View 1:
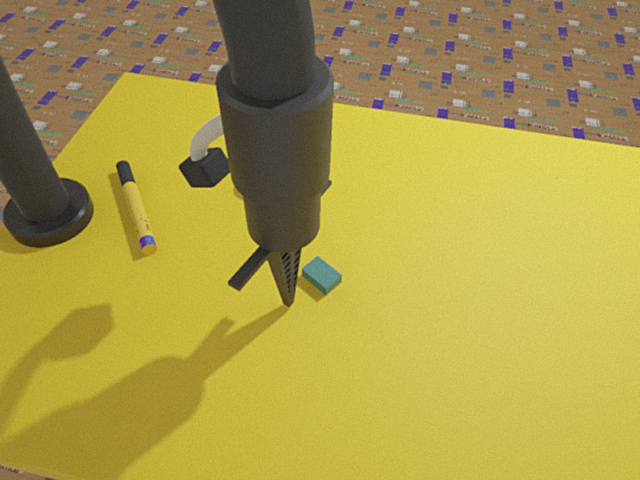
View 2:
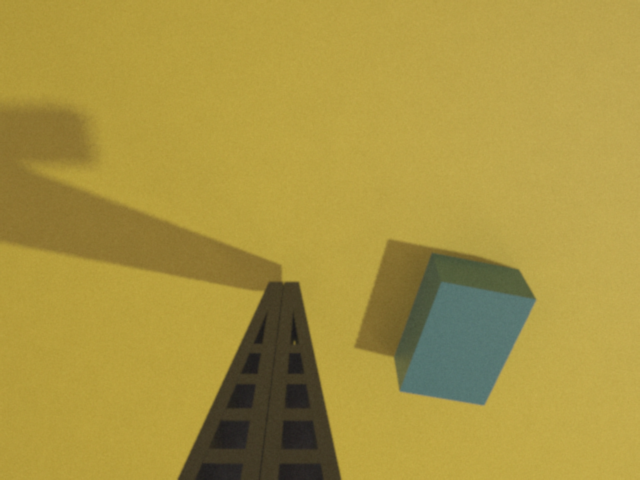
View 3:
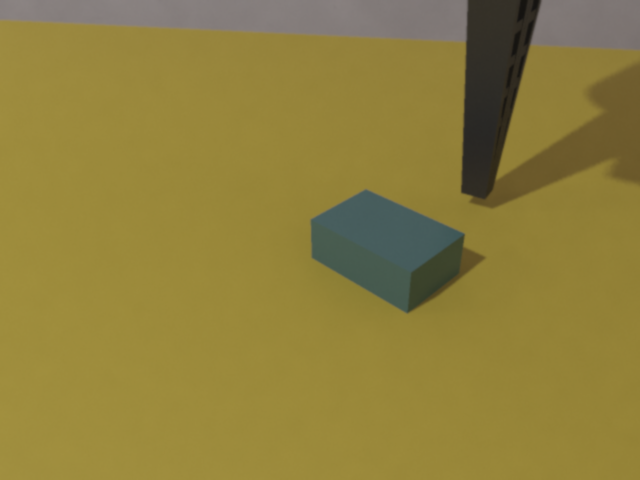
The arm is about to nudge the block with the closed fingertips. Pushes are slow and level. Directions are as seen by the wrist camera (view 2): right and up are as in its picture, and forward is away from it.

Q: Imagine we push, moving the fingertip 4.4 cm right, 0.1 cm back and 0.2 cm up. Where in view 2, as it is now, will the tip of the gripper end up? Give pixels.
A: [460, 287]

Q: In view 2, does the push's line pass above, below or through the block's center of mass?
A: Above it

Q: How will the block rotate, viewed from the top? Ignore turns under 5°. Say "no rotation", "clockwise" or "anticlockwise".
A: clockwise
